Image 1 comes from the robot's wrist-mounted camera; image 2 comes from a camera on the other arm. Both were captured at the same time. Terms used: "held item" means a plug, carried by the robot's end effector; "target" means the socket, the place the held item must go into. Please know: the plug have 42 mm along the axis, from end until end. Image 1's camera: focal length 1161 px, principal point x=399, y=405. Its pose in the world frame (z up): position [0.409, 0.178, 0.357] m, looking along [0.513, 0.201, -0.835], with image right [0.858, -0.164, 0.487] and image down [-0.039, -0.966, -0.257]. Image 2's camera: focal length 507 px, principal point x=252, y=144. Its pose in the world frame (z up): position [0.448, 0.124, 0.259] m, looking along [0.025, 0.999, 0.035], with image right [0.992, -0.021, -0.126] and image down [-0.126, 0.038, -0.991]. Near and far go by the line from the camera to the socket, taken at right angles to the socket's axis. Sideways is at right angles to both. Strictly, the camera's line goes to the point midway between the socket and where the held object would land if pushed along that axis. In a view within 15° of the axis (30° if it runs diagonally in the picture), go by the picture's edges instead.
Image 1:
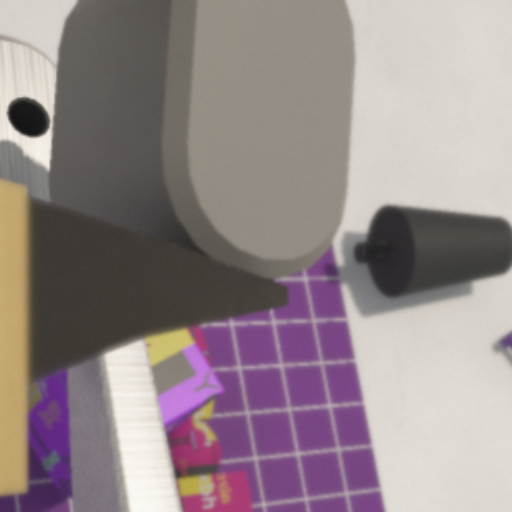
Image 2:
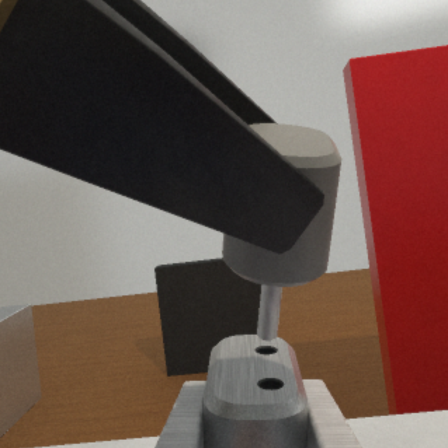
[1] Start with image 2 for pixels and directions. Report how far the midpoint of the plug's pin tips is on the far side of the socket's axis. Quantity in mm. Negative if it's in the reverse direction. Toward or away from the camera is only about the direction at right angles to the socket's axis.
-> -2.7

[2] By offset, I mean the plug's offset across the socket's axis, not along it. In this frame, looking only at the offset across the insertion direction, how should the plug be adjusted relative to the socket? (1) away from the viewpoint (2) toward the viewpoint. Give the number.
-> 1

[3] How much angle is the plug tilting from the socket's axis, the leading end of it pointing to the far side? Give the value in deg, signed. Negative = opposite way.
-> 13

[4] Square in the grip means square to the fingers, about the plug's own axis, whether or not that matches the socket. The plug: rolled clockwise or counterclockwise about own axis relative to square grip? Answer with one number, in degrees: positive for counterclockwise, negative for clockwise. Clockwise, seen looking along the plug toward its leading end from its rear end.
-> -4

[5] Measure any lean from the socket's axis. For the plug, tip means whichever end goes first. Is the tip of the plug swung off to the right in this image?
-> No.

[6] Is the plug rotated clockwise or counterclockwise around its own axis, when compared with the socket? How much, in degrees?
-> Clockwise, 4°
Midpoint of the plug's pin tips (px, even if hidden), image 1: x=74, y=161
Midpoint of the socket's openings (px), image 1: x=35, y=182
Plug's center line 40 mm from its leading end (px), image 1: x=262, y=99
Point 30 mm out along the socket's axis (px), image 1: x=127, y=82
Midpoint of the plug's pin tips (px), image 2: x=268, y=312
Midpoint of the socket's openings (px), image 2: x=268, y=365
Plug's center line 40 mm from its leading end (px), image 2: x=285, y=147
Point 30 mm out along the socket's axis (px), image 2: x=268, y=240
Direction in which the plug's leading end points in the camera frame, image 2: [-0.09, 0.97, 0.22]
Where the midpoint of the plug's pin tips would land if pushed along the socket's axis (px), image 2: x=268, y=370
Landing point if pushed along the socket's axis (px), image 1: x=36, y=201
